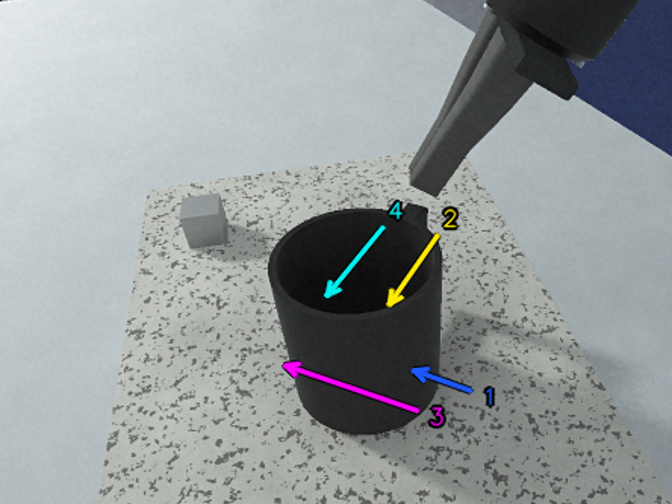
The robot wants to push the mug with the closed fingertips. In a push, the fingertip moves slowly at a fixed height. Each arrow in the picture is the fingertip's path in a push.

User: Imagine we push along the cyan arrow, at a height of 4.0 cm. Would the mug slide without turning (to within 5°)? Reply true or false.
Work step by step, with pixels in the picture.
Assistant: The push goes from [382, 227] to [327, 295].
In the picture, it goes mostly down.
The center of mass is at [368, 322]. Projected to the push's height, it's at [368, 315].
The push's line passes left of the center of mass.
Pushing down, left of the center of mass, turns it counterclockwise.
Answer: false
